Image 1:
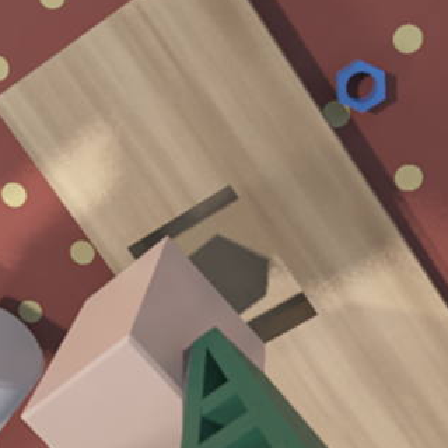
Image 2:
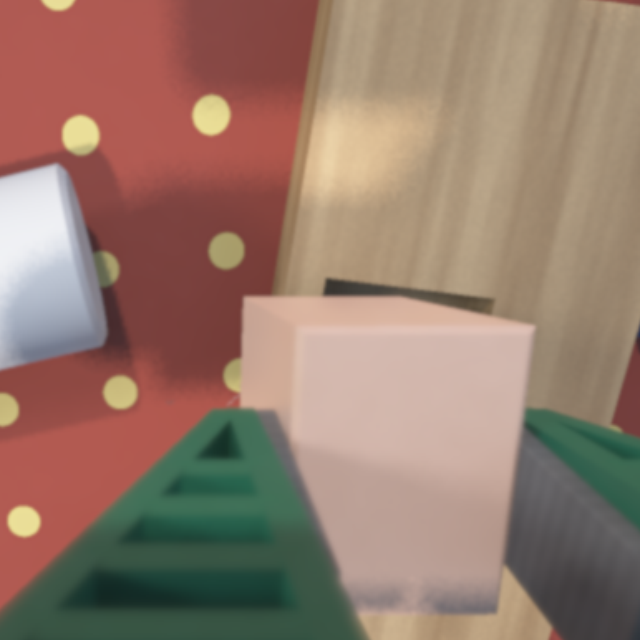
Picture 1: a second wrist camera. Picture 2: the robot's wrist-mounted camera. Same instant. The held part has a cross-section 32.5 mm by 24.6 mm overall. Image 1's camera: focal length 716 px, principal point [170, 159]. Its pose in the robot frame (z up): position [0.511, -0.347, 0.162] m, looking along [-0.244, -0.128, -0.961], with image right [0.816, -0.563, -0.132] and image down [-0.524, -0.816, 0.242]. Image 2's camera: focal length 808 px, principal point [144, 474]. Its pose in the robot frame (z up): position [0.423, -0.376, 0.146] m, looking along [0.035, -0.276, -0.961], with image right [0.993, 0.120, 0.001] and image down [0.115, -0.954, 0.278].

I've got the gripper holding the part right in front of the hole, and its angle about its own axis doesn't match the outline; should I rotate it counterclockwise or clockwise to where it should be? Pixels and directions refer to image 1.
Rotate it 6.9° clockwise.
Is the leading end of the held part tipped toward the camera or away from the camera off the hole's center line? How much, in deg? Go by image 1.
away, 0.1°
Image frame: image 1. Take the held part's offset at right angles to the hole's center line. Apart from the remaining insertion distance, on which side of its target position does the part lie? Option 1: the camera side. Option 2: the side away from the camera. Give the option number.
2
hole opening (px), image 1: [221, 281]
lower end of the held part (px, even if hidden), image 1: [175, 320]
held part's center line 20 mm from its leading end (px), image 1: [162, 367]
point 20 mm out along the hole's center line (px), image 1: [215, 322]
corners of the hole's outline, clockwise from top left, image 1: [126, 247], [229, 184], [318, 314], [214, 371]
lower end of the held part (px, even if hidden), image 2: [315, 399]
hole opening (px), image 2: [388, 397]
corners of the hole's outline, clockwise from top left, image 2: [325, 277], [495, 298], [445, 507], [287, 489]
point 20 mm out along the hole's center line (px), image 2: [428, 422]
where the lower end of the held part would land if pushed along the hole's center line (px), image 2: [310, 394]
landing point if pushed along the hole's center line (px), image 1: [177, 312]
